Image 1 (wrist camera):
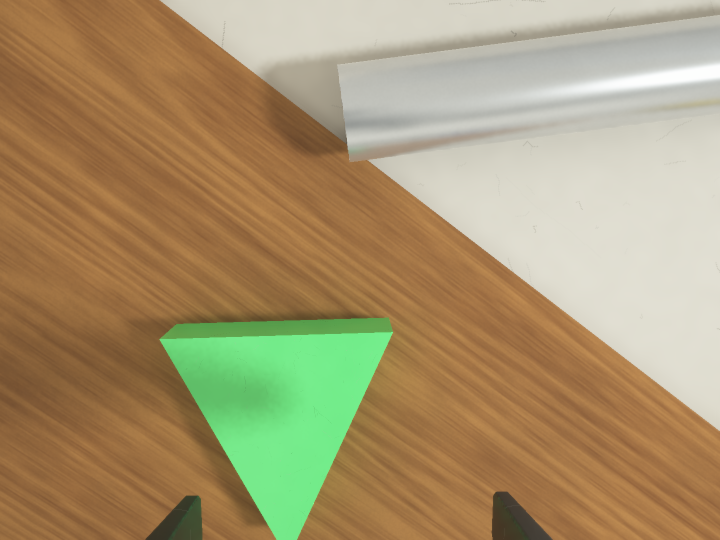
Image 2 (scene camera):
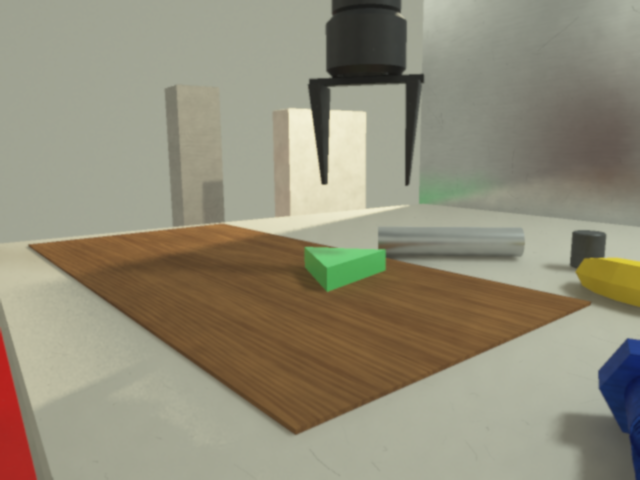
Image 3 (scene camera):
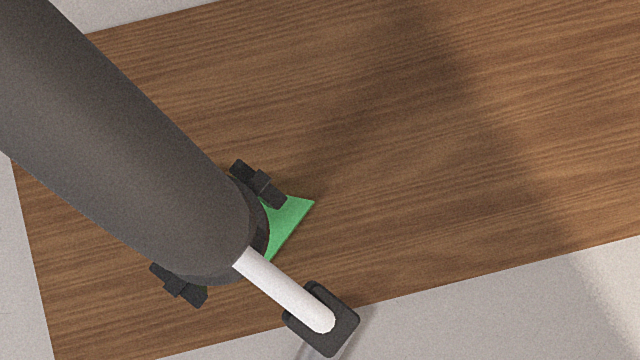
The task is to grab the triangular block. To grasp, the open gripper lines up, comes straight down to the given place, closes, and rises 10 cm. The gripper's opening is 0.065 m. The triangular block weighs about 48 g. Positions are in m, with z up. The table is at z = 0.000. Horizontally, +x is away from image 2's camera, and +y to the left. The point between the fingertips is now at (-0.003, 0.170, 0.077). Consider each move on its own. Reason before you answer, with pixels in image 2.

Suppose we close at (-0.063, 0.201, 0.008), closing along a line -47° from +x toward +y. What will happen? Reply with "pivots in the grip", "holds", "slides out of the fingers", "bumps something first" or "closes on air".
Open fingertips: (295, 295) and (360, 279)
Their height above the table: 0.008 m
Way in: clear.
Between the pads: nothing. They close 0.006 m to the side of it.
Answer: closes on air

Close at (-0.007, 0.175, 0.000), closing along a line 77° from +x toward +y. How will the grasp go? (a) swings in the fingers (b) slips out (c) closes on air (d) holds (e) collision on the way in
Open fingertips: (321, 275) and (398, 279)
Their height above the table: 0.000 m
Way in: a finger hits the triangular block at (322, 253).
Answer: e

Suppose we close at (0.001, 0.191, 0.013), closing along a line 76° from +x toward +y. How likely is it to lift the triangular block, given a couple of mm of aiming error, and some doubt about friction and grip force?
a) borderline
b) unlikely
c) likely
Open fingertips: (303, 259) and (378, 262)
Their height above the table: 0.013 m
Way in: clear.
The fingers overlap it by 0.006 m from their tips.
Width at the pads: 0.054 m
Once gripped, the pads press on it about 25° from head-on.
Weight: about 48 g
Center of mass: (339, 264), 0.000 m horizontally from the middle of where it's gripped
The pads can hold that.
Answer: c

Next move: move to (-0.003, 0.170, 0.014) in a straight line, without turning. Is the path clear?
Path of the gripper's tip: (365, 185) to (364, 260)
Height above the table: 0.077 m to 0.014 m
After 0.059 m, a finger hits the triangular block at (328, 252).
Answer: No.

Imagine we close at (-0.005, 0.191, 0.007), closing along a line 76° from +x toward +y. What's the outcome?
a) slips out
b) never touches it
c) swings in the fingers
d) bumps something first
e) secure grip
Open fingertips: (303, 266) and (379, 270)
Their height above the table: 0.007 m
Way in: clear.
The fingers overlap it by 0.011 m from their tips.
Width at the pads: 0.049 m
Once gripped, the pads press on it about 25° from head-on.
Weight: about 48 g
Center of mass: (339, 264), 0.006 m horizontally from the middle of where it's gripped
The pads can hold that.
Answer: e

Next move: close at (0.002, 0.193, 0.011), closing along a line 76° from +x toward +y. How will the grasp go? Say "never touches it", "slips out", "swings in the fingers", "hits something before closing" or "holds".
Open fingertips: (301, 261) and (376, 264)
Their height above the table: 0.011 m
Way in: clear.
The fingers overlap it by 0.008 m from their tips.
Width at the pads: 0.054 m
Once gripped, the pads press on it about 25° from head-on.
Weight: about 48 g
Center of mass: (339, 264), 0.000 m horizontally from the middle of where it's gripped
The pads can hold that.
Answer: holds

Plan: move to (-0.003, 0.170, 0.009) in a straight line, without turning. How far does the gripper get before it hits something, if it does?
Path of the gripper's tip: (365, 185) to (364, 266)
Height above the table: 0.077 m to 0.009 m
After 0.059 m, a finger hits the triangular block at (328, 252).
Answer: About 0.059 m
